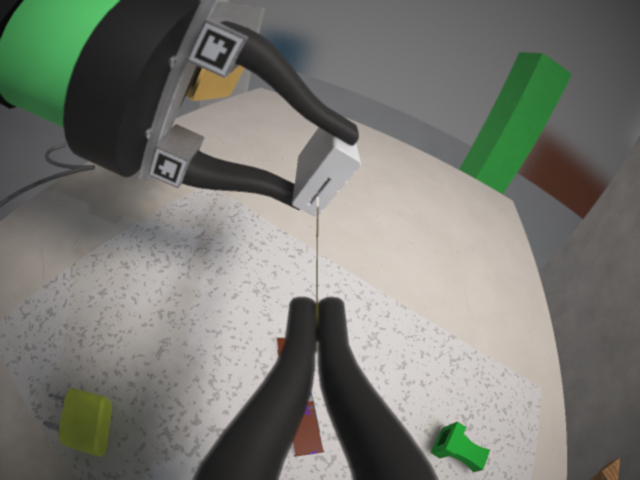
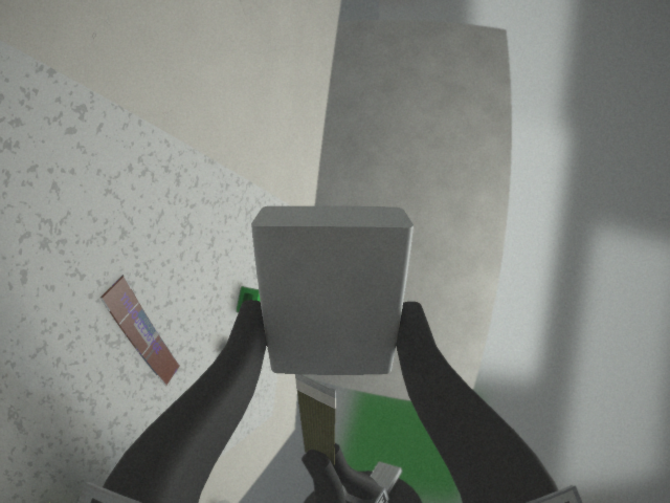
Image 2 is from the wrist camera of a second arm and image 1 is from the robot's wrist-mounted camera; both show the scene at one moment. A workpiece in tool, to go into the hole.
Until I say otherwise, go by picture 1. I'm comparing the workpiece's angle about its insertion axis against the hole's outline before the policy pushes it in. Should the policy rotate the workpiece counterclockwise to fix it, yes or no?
No.
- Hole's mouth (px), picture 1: (319, 191)
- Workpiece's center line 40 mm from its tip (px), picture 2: (318, 440)
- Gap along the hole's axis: 10.1 mm
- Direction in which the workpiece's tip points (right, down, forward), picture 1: [0.00, -0.69, 0.72]
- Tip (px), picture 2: (314, 380)
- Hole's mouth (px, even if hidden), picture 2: (316, 358)
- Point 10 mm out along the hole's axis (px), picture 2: (317, 379)
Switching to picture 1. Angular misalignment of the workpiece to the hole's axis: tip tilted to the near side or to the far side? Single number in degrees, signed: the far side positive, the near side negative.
0
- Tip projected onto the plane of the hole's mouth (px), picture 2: (313, 359)
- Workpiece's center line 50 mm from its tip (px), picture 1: (316, 311)
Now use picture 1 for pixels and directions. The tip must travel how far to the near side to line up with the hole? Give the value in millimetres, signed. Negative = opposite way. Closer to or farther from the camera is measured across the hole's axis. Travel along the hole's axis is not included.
0.5
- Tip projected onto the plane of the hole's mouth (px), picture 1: (317, 192)
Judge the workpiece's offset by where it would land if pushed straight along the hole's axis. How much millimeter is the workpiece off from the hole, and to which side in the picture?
0.6 mm to the left
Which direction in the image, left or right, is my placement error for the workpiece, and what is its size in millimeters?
Left, 0.6 mm
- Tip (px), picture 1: (317, 206)
